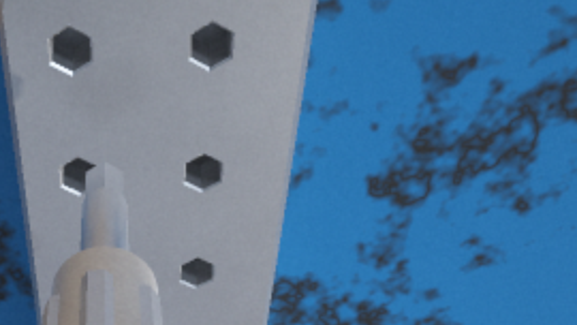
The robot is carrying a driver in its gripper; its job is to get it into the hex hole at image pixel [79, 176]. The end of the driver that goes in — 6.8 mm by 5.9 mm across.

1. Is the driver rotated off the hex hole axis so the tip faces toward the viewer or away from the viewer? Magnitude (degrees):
away, 10°

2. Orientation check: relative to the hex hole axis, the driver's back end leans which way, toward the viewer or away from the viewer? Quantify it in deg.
toward, 10°
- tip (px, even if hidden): (104, 181)
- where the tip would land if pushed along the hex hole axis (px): (105, 132)

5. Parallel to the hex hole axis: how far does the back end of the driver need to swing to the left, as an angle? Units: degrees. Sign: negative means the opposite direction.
0

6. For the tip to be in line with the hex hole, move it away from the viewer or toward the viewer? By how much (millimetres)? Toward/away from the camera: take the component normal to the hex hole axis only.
away, 8.9 mm

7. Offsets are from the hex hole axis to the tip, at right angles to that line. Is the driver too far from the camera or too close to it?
Too close to the camera, by 8.9 mm.
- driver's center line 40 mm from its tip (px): (104, 315)
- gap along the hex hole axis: 14.5 mm

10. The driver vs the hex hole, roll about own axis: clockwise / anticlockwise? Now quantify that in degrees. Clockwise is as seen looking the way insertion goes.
clockwise, 2°
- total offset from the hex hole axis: 9.9 mm
